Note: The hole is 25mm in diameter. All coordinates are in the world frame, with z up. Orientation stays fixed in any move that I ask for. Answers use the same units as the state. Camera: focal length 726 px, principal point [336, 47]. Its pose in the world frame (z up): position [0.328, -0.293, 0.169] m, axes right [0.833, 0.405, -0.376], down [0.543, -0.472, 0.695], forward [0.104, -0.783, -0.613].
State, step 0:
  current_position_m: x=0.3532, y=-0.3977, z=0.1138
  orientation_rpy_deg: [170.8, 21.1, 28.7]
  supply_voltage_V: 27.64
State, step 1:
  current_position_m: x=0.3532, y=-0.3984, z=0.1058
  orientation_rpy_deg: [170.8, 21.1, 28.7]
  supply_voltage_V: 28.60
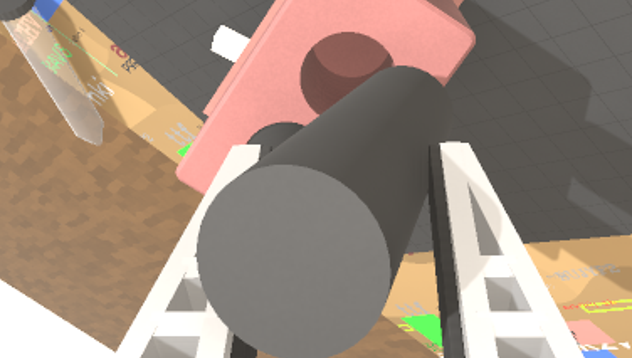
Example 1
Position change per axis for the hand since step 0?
x=0.0000, y=-0.0007, z=-0.0080

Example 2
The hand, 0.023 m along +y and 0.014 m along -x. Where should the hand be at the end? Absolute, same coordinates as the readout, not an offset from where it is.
x=0.3392, y=-0.3754, z=0.1058
